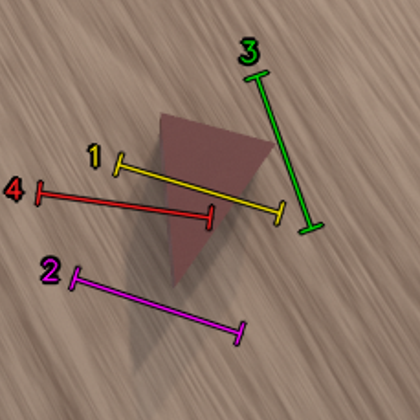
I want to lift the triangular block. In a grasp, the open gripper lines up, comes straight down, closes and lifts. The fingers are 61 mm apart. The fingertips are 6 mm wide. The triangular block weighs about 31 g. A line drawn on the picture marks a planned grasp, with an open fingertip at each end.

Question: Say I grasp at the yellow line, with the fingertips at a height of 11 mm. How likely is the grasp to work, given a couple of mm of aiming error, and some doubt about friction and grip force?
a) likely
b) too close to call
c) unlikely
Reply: a
